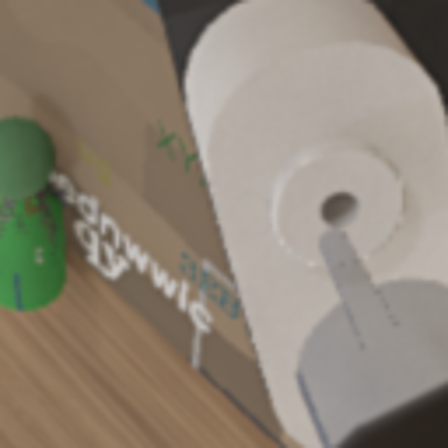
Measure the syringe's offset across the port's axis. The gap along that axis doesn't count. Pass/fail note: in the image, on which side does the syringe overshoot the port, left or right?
Left
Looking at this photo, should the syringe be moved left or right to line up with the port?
It should be moved right.
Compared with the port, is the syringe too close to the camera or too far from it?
Too close
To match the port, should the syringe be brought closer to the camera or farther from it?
Farther
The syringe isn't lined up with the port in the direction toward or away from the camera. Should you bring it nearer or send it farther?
Farther
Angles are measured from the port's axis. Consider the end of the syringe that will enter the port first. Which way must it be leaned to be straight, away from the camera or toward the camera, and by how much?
Away from the camera, 6.2°
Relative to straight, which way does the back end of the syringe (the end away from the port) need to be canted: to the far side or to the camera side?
Camera side
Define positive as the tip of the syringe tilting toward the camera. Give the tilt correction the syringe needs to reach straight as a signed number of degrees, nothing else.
-6.2
